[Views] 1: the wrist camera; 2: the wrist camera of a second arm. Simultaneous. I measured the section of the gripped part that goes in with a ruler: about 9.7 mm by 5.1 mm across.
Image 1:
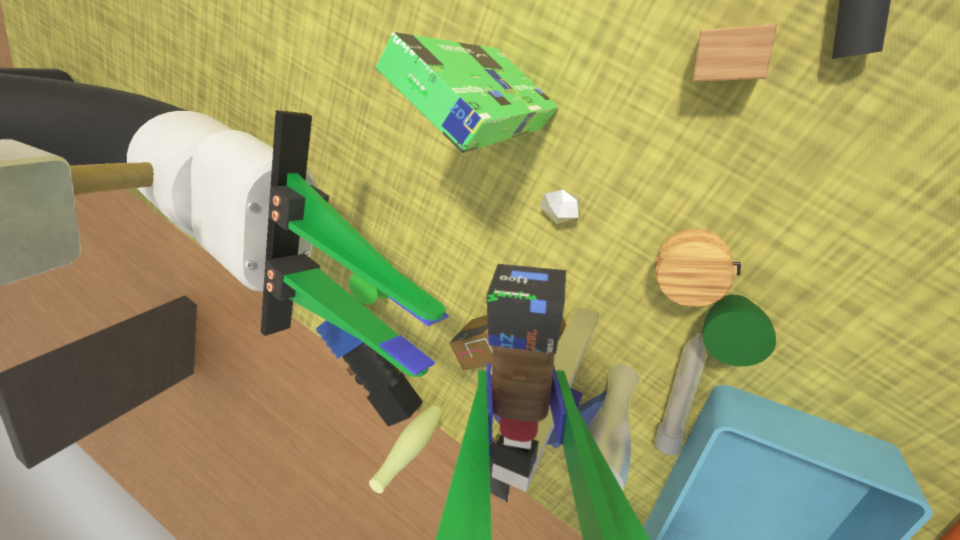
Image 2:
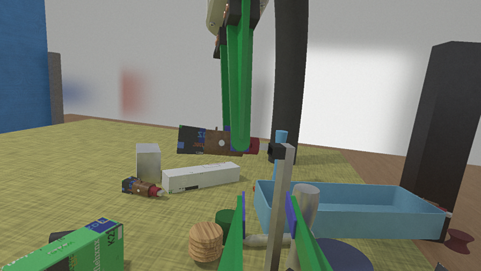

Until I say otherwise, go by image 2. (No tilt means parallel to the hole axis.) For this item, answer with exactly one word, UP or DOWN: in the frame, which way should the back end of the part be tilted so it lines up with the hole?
DOWN

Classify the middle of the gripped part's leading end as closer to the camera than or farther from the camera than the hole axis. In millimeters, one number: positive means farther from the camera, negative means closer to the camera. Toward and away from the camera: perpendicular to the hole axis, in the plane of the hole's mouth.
0.2

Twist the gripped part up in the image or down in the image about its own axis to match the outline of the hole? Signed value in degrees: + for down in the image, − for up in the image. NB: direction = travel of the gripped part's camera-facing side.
14

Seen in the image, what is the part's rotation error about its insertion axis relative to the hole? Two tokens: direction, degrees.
anticlockwise 14

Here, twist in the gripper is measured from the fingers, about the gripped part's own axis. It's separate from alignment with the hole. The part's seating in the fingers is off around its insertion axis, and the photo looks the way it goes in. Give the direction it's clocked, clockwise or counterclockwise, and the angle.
clockwise, 12°

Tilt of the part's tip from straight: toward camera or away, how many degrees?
Away, 2°

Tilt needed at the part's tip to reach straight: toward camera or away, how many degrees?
Toward, 2°

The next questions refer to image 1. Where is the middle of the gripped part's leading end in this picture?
(517, 441)

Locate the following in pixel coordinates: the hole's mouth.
(517, 442)

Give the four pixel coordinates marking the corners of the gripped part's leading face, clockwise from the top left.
(506, 434), (531, 438), (529, 449), (504, 444)

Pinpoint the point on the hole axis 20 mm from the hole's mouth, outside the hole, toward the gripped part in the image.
(521, 401)

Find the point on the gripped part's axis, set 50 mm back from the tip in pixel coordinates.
(525, 328)

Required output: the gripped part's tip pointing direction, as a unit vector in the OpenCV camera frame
[0.00, 0.89, 0.46]

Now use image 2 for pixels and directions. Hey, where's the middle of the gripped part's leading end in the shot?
(266, 146)

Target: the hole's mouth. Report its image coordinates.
(270, 150)

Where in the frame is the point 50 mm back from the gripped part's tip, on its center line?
(201, 141)

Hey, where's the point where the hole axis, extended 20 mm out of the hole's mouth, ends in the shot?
(245, 149)

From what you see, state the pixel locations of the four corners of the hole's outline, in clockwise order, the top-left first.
(268, 145), (272, 149), (271, 156), (267, 152)

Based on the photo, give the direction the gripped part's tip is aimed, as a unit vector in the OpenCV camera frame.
[0.96, 0.09, 0.25]

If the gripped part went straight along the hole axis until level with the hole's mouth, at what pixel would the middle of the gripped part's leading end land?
(270, 147)

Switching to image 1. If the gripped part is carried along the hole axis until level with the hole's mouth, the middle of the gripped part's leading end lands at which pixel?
(517, 448)
